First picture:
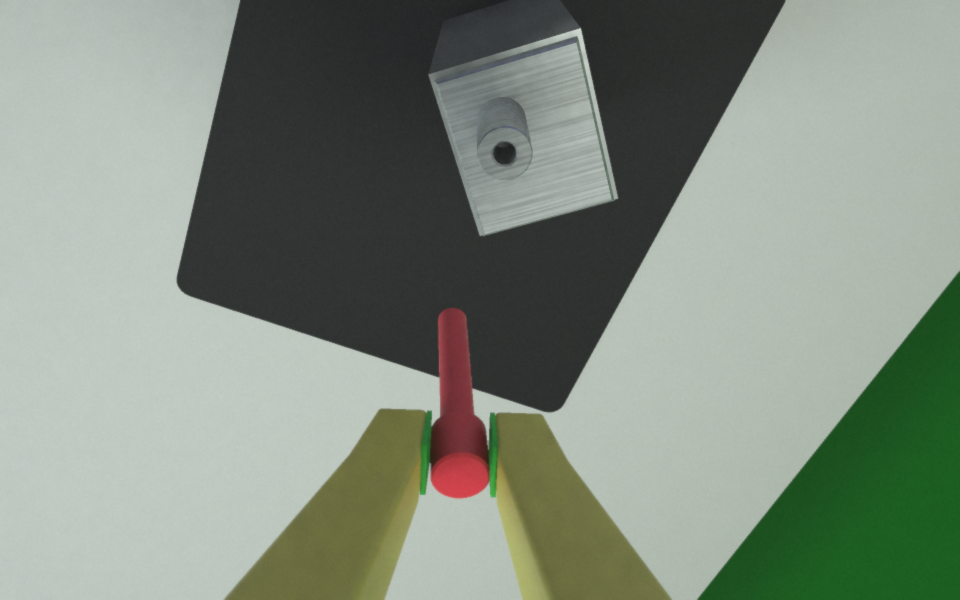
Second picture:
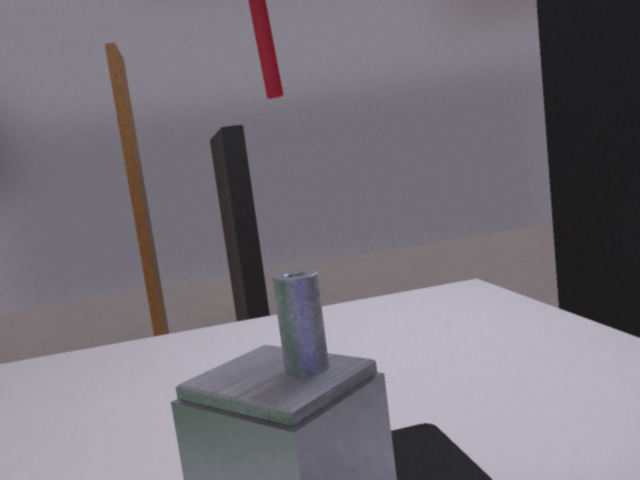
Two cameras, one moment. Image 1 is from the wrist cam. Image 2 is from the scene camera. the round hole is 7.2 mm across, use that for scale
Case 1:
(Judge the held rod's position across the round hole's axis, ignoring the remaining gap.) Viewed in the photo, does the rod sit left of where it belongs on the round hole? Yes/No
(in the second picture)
No
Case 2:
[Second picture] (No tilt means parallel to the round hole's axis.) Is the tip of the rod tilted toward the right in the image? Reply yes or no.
yes
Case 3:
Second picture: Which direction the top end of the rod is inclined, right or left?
It is inclined to the left.
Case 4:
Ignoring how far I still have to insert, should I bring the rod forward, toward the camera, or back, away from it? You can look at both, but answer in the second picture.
I should bring it forward.
